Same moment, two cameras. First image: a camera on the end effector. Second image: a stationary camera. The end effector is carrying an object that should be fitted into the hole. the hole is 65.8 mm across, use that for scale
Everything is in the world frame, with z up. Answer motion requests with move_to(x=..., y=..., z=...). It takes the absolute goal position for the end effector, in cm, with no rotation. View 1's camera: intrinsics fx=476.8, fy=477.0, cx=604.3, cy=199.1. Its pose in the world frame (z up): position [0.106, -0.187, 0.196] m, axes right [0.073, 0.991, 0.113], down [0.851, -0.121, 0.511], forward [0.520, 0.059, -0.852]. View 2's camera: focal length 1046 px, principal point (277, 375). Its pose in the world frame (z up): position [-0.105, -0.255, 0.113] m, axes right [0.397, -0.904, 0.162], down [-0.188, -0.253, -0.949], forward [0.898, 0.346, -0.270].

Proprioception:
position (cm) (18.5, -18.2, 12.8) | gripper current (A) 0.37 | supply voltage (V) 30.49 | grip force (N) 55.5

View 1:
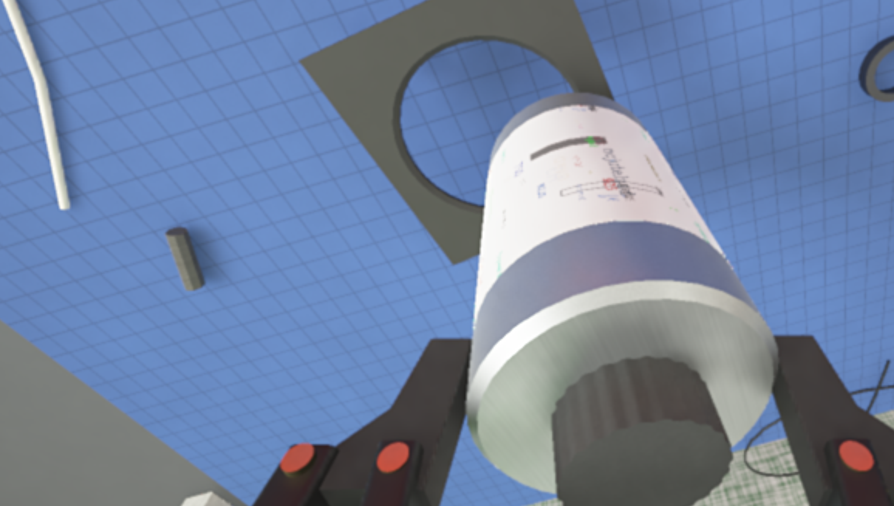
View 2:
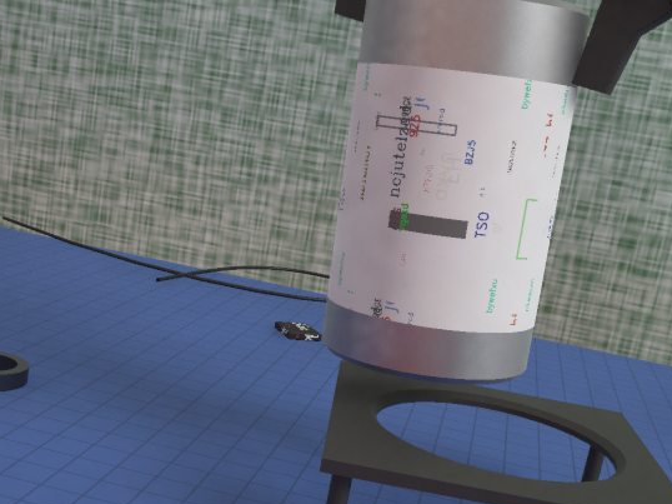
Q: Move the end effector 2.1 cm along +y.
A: move_to(x=18.5, y=-16.1, z=12.8)

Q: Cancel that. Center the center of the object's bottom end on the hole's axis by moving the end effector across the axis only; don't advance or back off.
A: move_to(x=17.2, y=-20.9, z=12.8)
